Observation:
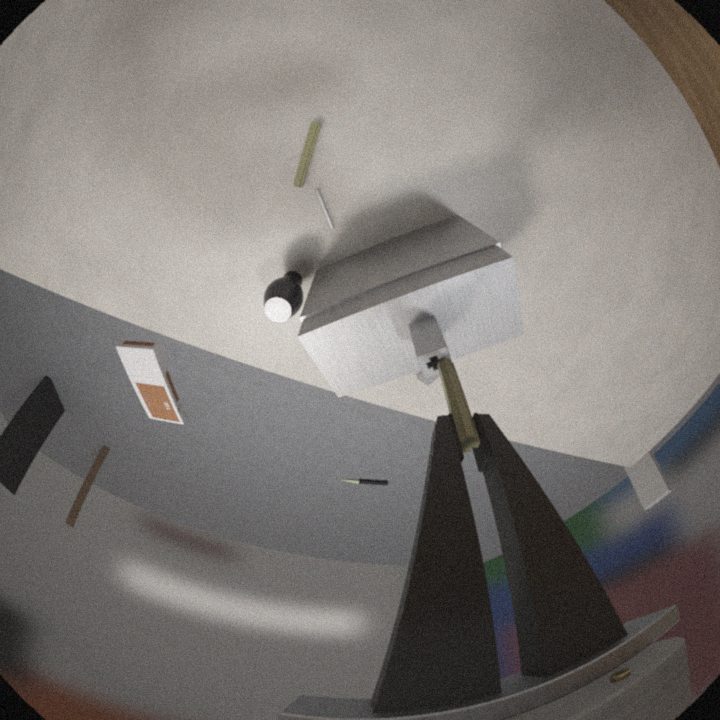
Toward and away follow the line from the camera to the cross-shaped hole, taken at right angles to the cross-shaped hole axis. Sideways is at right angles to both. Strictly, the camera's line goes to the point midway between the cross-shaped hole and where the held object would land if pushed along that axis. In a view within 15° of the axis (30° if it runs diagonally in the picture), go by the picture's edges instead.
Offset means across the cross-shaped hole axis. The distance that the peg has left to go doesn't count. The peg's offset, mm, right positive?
4.1 mm

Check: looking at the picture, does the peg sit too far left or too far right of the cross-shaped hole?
Too far right

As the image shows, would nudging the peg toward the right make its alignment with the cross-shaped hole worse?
Yes

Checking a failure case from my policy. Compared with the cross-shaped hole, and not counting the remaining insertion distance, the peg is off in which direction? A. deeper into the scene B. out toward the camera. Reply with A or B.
A

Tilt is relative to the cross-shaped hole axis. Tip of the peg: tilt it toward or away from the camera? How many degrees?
Toward, 10.0°

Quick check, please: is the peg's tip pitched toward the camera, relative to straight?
No

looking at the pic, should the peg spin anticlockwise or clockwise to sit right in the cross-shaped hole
anticlockwise

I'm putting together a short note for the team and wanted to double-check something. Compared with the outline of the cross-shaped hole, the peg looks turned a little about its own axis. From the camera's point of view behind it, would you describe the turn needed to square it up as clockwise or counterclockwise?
Counterclockwise
